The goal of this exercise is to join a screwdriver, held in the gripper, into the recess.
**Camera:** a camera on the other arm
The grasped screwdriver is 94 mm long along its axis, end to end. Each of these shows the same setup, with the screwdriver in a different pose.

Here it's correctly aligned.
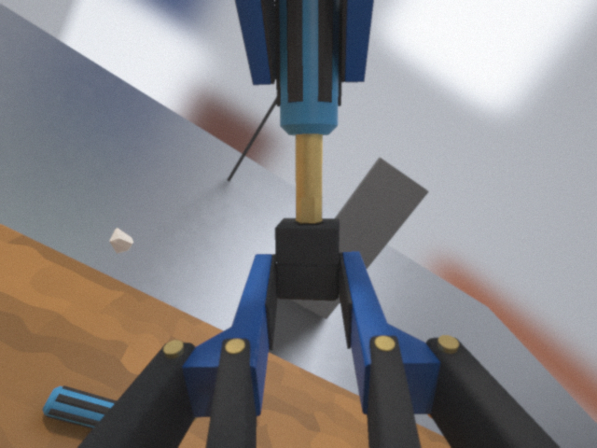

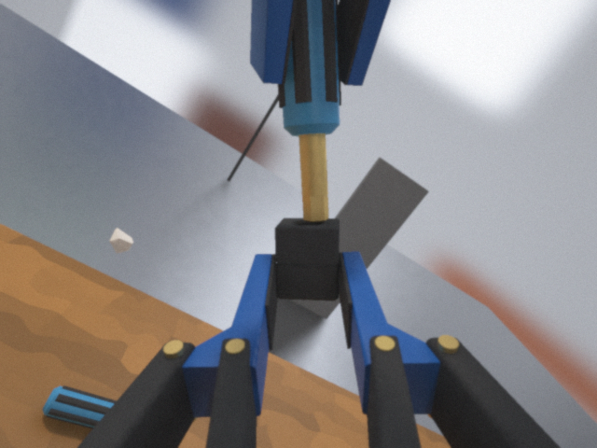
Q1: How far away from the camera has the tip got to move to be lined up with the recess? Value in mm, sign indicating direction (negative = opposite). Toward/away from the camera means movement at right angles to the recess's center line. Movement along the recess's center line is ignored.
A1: -3
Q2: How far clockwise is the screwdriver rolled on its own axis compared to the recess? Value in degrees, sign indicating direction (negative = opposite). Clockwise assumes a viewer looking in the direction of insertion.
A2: -13
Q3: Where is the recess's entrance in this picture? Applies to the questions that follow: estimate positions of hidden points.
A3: (308, 222)
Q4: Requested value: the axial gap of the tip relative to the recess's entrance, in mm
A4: 0 mm
